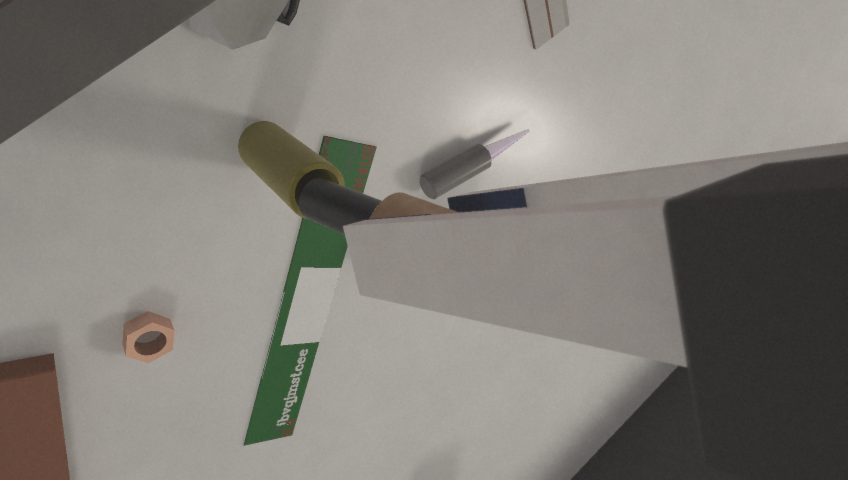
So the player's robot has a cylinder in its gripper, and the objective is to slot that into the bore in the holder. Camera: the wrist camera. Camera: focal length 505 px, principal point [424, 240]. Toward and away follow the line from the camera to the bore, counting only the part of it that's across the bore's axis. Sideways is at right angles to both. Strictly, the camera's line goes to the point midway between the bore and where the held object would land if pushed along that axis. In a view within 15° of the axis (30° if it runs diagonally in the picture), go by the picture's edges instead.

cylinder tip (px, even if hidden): [314, 198]
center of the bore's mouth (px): [317, 191]
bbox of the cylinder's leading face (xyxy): [299, 179, 328, 216]
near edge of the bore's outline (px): [301, 177]
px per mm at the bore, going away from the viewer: 2.8
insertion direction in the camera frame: [-0.57, -0.42, 0.70]
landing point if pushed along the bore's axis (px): [309, 194]
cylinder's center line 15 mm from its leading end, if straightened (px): [336, 217]
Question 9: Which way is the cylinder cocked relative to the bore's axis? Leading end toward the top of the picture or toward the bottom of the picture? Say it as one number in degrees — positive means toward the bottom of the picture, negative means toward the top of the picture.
13
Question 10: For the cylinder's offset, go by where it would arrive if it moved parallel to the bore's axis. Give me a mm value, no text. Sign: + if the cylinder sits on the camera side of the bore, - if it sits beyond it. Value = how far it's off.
1.6
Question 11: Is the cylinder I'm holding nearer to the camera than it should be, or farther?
It's nearer than it should be.
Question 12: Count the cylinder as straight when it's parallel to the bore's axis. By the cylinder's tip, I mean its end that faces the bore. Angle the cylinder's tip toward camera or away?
away
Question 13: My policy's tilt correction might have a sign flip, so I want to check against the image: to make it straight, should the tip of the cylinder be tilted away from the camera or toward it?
The tip should be tilted away from the camera.
